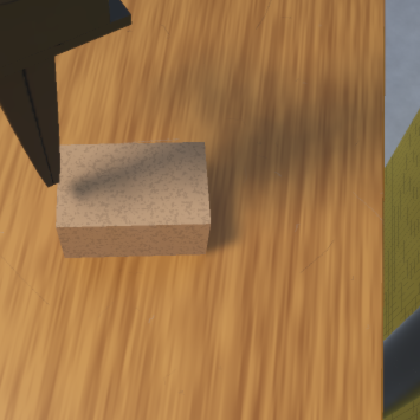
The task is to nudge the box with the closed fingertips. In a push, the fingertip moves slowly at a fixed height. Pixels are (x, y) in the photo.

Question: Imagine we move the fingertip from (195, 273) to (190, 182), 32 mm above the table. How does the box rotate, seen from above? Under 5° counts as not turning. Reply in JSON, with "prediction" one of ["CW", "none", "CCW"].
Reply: {"prediction": "CCW"}
